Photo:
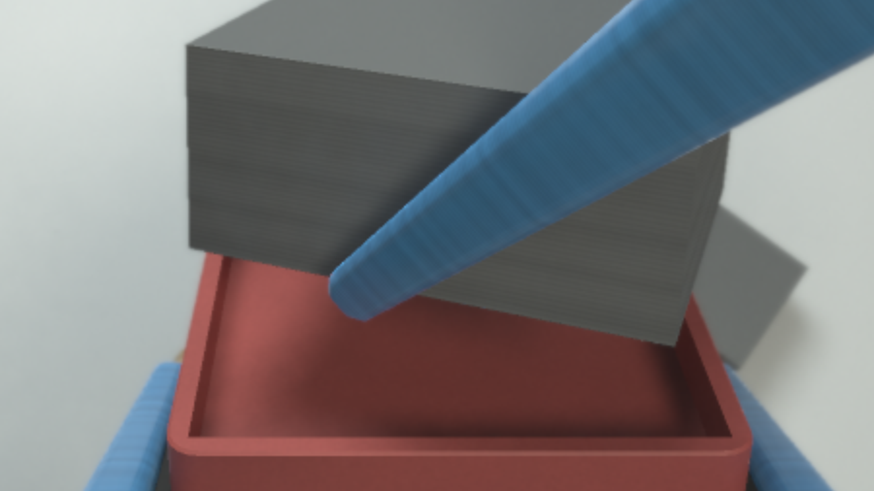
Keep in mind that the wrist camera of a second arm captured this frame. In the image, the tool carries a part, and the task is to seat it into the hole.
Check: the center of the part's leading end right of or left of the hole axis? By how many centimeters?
0.3 cm right
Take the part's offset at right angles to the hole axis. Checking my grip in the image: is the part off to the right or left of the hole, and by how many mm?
Right, 3 mm
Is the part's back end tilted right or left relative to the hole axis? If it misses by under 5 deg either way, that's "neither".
neither
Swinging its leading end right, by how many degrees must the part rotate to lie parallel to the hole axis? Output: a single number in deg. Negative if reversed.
1.0
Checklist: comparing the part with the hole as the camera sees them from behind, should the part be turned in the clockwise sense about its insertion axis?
No
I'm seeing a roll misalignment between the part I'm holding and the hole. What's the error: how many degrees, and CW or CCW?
21.1° CW
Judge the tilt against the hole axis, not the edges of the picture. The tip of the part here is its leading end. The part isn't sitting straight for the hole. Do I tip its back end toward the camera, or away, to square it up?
Toward
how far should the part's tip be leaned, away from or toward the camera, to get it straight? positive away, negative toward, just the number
+5.6°
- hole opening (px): (447, 312)
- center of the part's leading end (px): (473, 218)
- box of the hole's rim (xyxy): [187, 216, 732, 437]
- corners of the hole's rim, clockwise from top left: (230, 216), (644, 216), (732, 437), (187, 437)
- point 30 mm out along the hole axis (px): (453, 112)
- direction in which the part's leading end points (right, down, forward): [-0.03, 0.95, 0.32]
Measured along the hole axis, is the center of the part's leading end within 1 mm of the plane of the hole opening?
no
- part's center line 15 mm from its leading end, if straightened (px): (477, 115)
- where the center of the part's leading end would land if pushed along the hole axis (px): (470, 309)
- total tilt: 5.7 deg
